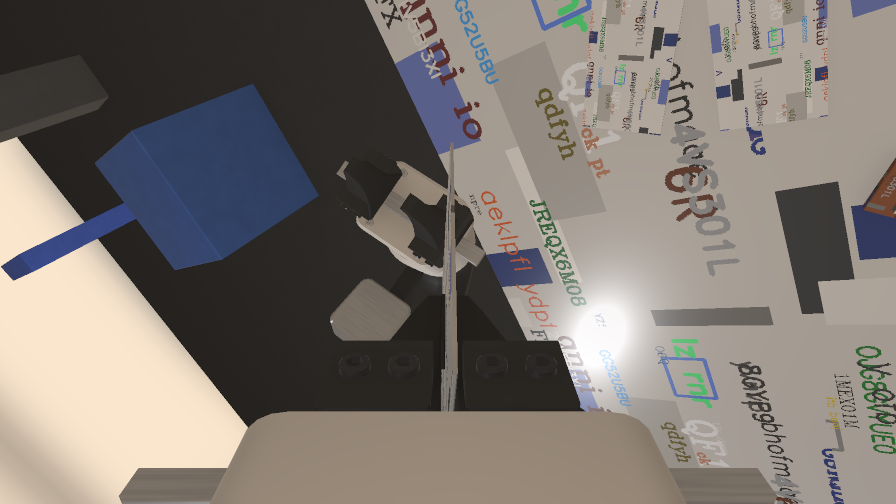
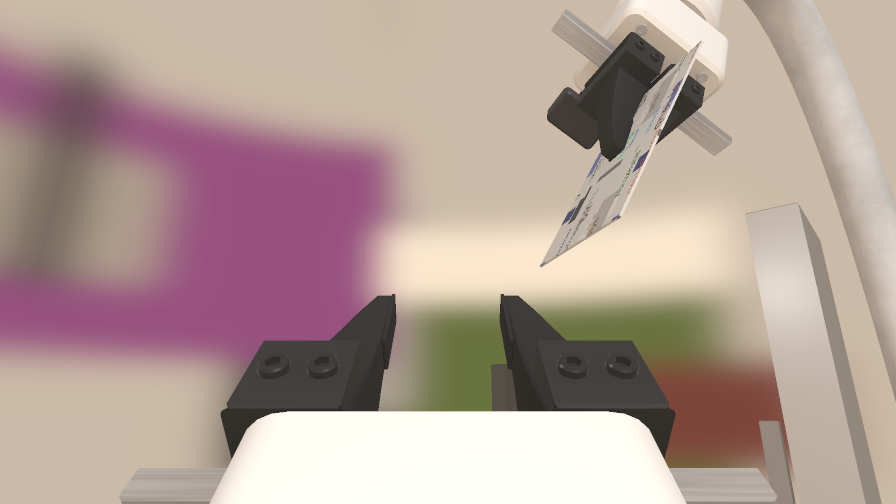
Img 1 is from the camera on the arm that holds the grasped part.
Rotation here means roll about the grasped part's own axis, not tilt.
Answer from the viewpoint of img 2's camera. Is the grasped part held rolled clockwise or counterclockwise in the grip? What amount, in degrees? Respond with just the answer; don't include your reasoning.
3° counterclockwise

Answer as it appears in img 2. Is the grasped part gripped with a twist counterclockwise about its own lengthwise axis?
Yes
